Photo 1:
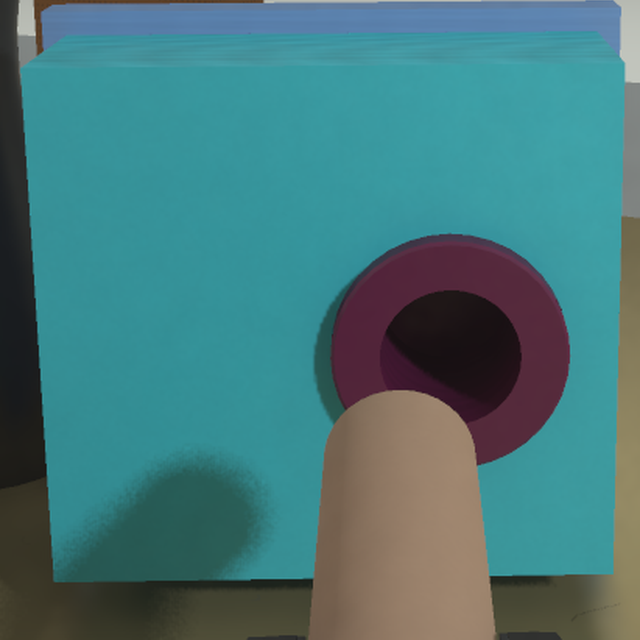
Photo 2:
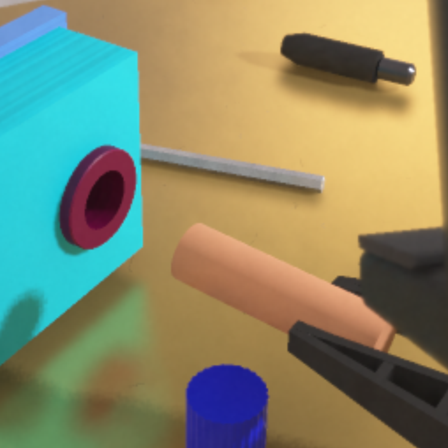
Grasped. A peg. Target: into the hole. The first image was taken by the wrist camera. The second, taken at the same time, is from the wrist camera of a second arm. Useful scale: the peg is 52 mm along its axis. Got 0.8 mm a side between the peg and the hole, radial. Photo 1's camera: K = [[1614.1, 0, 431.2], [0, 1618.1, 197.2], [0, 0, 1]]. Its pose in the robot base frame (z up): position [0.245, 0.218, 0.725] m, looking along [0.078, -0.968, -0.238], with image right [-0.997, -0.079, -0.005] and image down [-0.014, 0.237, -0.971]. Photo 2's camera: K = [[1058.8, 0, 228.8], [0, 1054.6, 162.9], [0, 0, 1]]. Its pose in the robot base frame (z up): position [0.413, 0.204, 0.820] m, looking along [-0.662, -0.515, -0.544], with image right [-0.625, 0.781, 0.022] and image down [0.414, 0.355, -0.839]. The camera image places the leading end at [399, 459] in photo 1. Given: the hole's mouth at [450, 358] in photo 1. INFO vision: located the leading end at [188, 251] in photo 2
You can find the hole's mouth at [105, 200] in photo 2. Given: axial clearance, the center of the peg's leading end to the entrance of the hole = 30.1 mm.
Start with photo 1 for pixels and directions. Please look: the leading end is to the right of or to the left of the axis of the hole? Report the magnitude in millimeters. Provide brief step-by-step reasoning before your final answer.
Leading end at [399, 459], hole at [450, 358]
Gap along the axis ≈ 30.1 mm
Pushed straight in, it lands at [398, 355]
Its miss has a component of 51.5 px left
Scale that way ≈ 8.76 px/mm
Offset = 51.5 / 8.76 = 5.9 mm
So: 5.9 mm left
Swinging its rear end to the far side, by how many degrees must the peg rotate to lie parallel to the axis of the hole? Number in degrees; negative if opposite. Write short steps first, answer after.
Leading end at [399, 459]
30 mm back along its center line: [402, 634]
If it were straight, that would be at [401, 612]
The difference has a component of 22.9 px to the far side
At about 11.66 px/mm, that's 22.9 / 11.66 = 2.0 mm
Its rear end leans asin(2.0 / 30) = 4° that way, so its leading end points to the near side
So: -4
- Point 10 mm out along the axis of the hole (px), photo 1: [453, 389]
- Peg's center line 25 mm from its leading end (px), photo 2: [278, 294]
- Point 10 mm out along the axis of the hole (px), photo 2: [136, 212]
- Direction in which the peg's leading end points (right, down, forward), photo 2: [-0.84, -0.36, 0.41]
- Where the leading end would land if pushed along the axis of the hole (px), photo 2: [90, 209]
